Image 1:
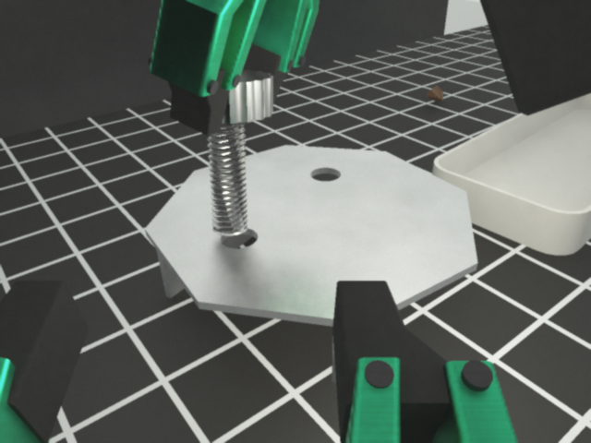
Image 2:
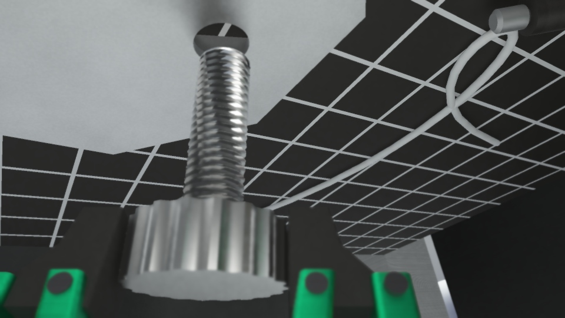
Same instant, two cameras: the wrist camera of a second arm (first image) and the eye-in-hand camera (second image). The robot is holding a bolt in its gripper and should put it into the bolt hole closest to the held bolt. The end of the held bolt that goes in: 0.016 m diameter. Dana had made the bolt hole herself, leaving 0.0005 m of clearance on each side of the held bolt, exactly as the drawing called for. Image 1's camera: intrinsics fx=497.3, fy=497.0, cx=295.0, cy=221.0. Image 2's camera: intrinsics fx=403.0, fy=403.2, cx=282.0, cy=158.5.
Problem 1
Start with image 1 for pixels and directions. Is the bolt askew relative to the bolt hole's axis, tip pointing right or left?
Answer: Left

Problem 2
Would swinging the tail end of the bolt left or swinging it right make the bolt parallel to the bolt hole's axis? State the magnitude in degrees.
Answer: Left, 4°
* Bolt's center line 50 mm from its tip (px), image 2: (211, 217)

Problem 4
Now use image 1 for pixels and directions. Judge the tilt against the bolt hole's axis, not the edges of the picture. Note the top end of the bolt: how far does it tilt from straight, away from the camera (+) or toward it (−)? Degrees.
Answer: 7°
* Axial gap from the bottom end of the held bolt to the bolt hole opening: 4 mm
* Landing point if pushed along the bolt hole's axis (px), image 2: (224, 53)

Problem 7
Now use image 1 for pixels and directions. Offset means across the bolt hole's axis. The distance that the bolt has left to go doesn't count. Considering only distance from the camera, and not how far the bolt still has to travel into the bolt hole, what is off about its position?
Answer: It is too far from the camera

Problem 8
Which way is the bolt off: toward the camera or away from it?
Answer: Away from the camera, 2 mm.
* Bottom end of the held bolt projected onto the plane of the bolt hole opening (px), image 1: (230, 236)
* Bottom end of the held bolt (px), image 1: (230, 229)

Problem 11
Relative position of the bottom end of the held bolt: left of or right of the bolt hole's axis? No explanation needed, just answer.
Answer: Left

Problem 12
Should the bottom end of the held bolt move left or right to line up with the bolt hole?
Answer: Right
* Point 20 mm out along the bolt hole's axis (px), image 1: (235, 199)
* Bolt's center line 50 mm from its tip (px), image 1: (225, 118)
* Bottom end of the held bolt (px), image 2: (225, 63)
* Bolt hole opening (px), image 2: (221, 44)
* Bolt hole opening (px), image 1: (239, 237)
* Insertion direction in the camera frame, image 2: [-0.14, -0.87, 0.47]
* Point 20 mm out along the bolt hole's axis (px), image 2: (226, 97)
